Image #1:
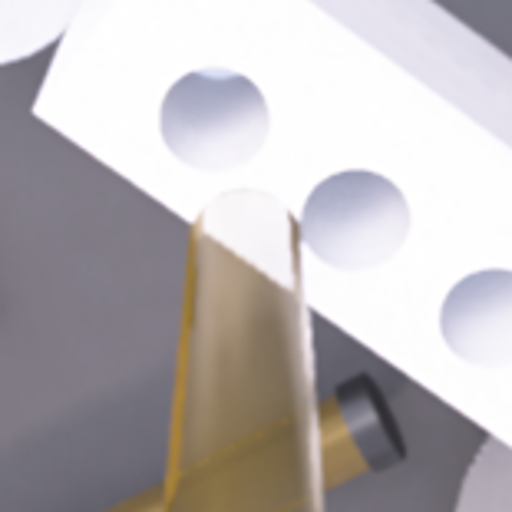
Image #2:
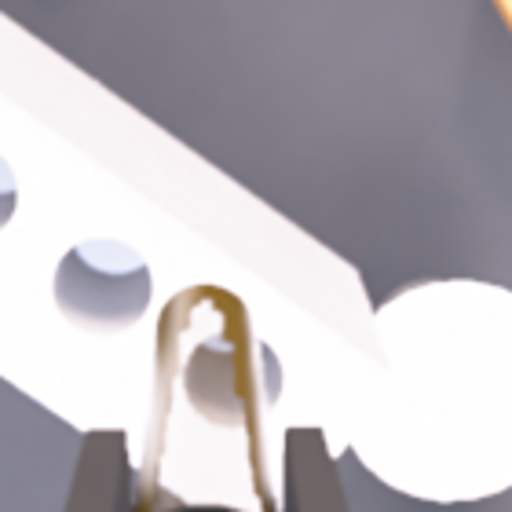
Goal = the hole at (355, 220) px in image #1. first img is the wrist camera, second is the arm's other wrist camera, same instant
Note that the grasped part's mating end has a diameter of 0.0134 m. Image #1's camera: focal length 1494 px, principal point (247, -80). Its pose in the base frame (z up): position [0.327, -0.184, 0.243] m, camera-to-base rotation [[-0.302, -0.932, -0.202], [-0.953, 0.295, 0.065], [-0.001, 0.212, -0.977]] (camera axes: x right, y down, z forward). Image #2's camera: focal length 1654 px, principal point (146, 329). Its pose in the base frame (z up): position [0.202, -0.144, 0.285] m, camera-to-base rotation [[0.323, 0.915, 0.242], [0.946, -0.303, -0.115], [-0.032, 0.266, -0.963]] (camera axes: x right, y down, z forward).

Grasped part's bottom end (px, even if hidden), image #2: (204, 329)
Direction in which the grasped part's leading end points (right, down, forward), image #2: [0.03, -0.27, 0.96]
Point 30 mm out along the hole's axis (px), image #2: (87, 348)
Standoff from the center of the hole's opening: 11.5 mm
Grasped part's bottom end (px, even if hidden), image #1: (245, 237)
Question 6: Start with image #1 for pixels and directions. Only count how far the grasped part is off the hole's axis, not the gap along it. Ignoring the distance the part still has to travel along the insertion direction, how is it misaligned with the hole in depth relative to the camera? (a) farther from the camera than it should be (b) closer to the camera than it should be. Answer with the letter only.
b
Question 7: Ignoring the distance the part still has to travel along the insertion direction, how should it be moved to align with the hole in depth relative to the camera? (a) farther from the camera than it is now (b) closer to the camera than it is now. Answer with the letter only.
a
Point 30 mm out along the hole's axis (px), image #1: (375, 335)
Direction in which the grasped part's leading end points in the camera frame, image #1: [0.00, -0.21, 0.98]
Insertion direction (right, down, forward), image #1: [0.00, -0.21, 0.98]
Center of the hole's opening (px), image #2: (102, 287)
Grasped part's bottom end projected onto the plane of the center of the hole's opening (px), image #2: (204, 306)
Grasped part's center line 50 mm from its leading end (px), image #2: (205, 461)
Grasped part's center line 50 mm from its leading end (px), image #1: (243, 481)
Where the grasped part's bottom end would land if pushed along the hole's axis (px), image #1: (245, 198)
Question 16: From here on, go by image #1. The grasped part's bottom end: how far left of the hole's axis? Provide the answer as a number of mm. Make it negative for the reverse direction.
13.6
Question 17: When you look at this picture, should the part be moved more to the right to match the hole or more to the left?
right
